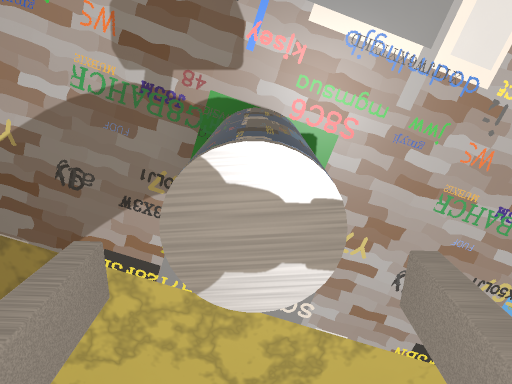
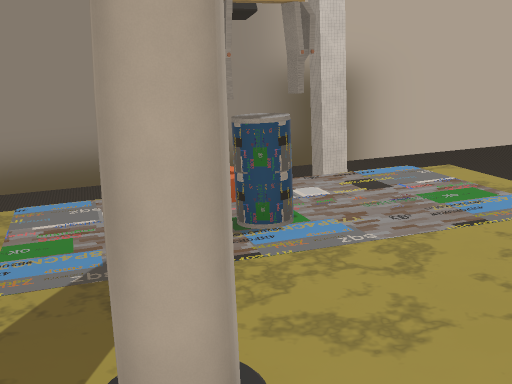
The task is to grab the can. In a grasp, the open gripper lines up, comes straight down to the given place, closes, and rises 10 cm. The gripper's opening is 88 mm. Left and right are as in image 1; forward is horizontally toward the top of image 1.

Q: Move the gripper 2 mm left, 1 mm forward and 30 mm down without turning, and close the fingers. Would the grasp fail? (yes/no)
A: no
